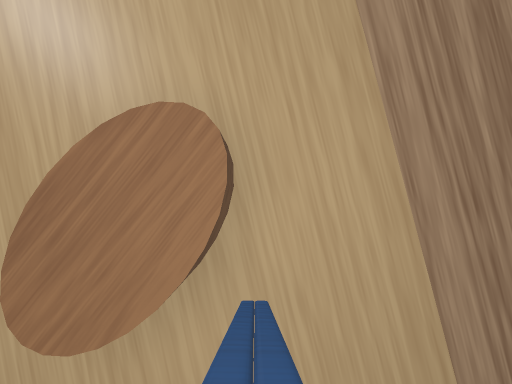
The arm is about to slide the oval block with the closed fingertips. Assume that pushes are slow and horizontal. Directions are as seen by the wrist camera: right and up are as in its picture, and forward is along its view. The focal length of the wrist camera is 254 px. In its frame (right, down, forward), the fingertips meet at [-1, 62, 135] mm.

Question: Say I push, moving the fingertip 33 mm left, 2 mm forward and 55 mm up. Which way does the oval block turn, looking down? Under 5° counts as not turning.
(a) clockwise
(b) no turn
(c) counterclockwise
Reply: c

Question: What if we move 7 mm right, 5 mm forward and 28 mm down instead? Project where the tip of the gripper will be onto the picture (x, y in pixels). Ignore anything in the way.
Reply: [266, 354]

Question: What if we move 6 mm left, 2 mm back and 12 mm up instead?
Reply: [243, 287]

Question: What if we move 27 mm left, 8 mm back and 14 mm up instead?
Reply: [200, 287]

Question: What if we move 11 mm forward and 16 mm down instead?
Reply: [254, 327]

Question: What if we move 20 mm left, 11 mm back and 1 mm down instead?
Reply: [213, 319]

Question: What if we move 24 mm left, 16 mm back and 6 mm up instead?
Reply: [202, 309]
